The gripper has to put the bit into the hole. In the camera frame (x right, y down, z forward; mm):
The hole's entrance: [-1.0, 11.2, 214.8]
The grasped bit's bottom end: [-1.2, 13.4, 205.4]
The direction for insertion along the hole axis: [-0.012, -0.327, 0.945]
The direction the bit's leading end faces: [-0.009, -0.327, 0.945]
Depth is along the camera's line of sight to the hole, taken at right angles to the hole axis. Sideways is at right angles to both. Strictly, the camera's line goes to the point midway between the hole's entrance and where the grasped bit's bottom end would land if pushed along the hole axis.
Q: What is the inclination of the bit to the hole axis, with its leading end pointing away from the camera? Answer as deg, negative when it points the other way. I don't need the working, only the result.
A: 0
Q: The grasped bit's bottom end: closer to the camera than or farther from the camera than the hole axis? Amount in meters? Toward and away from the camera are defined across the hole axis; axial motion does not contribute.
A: Closer, 0.0010 m
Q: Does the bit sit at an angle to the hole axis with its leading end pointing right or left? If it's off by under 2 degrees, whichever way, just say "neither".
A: neither
